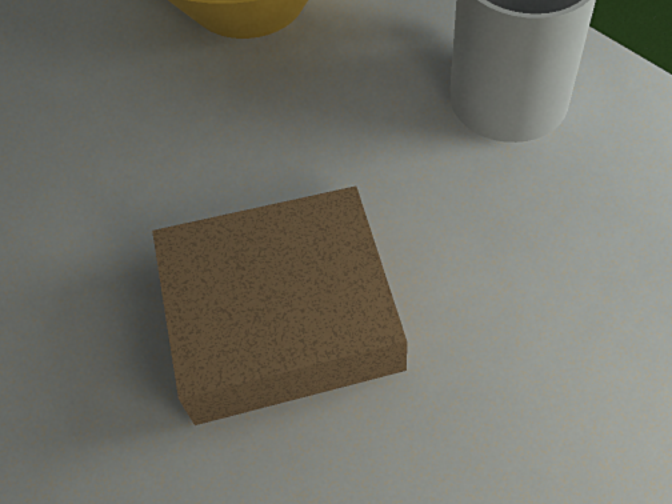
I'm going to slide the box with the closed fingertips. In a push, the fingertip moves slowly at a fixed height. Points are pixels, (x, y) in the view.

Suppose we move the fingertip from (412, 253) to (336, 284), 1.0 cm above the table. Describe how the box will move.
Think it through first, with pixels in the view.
In the view, it goes mostly left.
The center of mass is at (279, 300). Projected to the push's height, it's at (281, 307).
The push's line passes through the center of mass.
Pushing left, through the center of mass, slides it with almost no turn.
Answer: It slides along with almost no turn.
